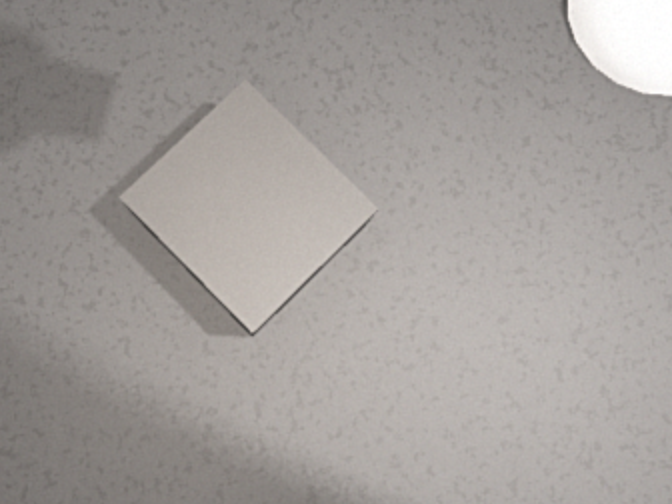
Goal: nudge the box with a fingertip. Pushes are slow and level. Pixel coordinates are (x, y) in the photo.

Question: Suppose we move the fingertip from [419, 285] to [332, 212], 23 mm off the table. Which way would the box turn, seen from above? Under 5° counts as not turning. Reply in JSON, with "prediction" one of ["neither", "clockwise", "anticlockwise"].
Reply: {"prediction": "anticlockwise"}
